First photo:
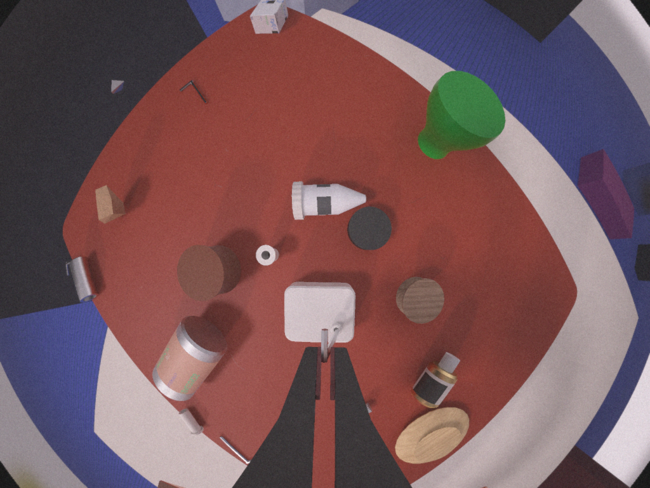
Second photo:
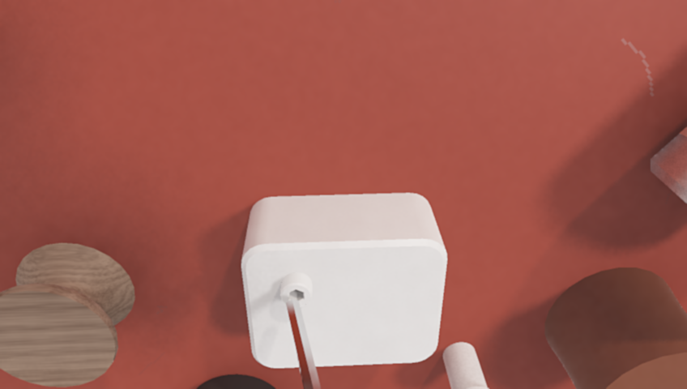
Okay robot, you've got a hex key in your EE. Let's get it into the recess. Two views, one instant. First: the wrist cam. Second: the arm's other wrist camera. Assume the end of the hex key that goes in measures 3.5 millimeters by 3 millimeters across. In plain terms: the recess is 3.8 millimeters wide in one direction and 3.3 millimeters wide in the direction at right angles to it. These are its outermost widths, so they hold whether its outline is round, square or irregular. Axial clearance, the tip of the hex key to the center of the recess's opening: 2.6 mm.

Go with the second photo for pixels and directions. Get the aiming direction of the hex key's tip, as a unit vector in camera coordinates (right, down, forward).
[-0.24, -0.50, 0.83]

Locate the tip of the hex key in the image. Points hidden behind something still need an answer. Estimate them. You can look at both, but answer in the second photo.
(292,304)

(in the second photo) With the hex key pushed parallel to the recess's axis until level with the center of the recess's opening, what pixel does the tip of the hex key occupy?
(292,296)

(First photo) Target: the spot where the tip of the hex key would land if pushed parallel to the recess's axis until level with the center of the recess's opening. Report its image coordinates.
(337,329)

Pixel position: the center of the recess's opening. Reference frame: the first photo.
(336,330)

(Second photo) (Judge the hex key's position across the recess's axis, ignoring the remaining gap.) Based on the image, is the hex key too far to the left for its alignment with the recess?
Yes

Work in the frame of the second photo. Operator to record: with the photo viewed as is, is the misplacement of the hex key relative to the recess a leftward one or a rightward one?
Leftward

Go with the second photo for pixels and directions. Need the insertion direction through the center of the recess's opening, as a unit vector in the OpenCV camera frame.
[-0.05, -0.51, 0.86]

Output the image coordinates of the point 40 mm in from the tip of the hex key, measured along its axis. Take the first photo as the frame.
(325,355)

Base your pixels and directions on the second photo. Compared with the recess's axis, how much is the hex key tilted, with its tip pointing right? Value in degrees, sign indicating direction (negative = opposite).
-11

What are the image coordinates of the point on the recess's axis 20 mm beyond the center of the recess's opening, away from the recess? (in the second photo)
(293,362)

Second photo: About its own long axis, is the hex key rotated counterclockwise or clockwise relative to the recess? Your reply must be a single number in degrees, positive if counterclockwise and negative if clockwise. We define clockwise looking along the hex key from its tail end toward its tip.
0

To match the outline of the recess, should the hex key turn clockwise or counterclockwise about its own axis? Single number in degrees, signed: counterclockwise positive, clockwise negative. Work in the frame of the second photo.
0

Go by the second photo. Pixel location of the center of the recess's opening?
(296,296)

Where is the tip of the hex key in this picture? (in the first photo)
(337,331)

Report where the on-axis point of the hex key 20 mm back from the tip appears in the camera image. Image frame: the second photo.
(308,371)
